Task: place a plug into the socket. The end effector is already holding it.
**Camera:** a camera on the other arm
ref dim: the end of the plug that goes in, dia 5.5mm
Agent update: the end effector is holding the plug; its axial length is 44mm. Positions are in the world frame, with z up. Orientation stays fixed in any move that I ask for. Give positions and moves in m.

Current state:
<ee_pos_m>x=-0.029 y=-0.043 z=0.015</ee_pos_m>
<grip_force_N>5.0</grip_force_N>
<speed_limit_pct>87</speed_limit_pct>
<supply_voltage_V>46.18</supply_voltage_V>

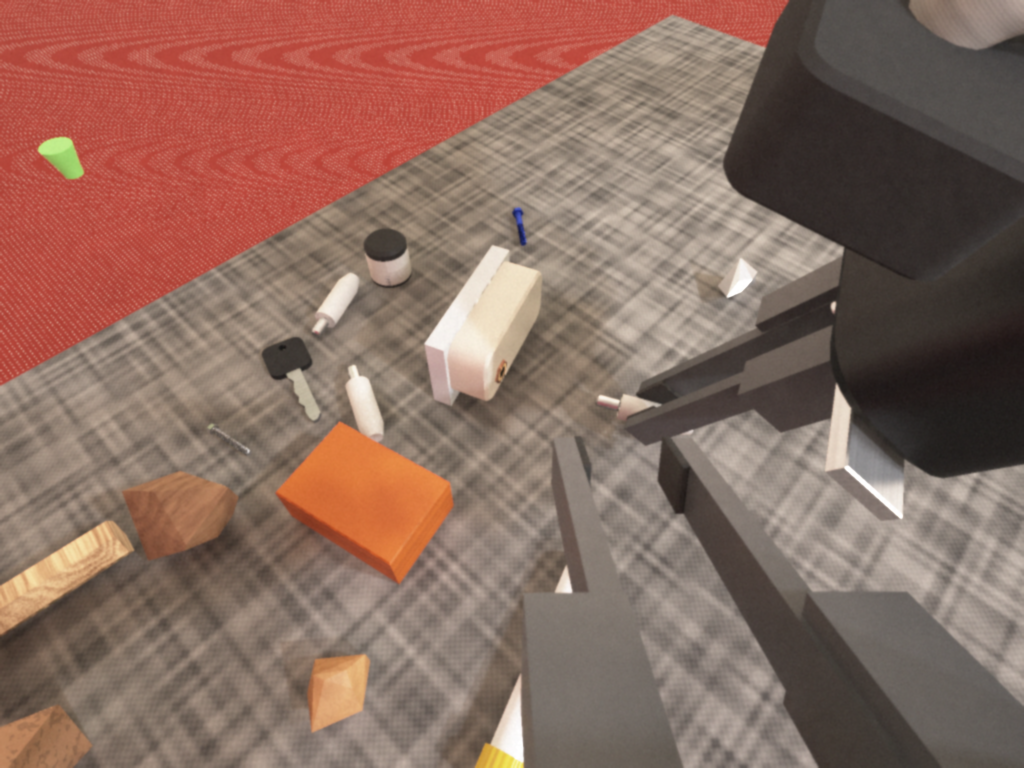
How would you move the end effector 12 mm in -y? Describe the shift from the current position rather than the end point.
x=0.000 y=-0.012 z=0.000
